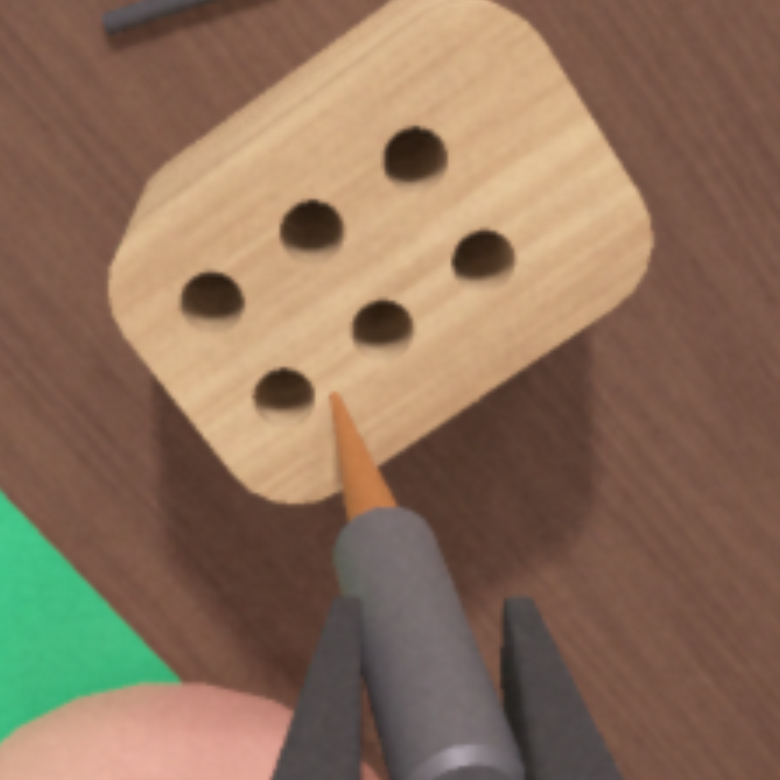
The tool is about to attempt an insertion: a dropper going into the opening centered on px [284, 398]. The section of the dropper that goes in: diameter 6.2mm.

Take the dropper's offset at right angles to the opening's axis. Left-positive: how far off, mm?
-6 mm
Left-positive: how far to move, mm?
6 mm
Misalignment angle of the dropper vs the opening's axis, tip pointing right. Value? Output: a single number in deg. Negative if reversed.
-4
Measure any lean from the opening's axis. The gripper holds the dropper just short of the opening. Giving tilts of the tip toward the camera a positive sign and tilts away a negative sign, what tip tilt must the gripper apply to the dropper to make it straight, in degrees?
-4°
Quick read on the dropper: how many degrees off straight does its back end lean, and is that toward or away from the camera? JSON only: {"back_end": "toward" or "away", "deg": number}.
{"back_end": "away", "deg": 4}
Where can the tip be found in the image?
[334, 395]
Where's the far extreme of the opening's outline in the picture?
[286, 427]
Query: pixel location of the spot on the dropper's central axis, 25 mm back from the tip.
[362, 482]
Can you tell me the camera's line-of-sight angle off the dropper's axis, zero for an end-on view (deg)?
23
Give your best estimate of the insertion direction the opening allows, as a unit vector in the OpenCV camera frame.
[-0.06, -0.36, 0.93]
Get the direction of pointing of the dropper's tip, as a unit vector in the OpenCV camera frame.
[-0.14, -0.42, 0.90]
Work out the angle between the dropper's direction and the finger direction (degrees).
9
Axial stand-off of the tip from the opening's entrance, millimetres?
0 mm
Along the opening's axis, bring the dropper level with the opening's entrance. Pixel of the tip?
[334, 395]
